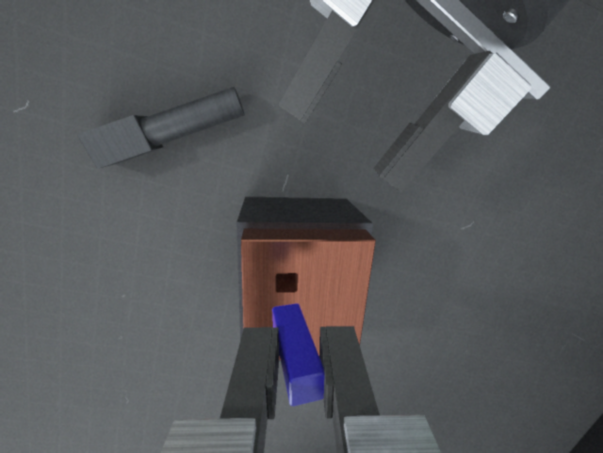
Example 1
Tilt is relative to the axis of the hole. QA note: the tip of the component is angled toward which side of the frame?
Left
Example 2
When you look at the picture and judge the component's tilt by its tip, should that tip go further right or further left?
The tip should go further right.
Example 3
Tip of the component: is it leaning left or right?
Left.
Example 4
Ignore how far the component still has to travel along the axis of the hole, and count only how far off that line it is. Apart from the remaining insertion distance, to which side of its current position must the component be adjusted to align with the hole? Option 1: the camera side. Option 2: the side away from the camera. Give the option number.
2
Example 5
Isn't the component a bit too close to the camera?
Yes
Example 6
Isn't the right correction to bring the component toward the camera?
No
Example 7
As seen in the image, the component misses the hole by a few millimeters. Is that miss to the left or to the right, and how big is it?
To the left, 2 mm
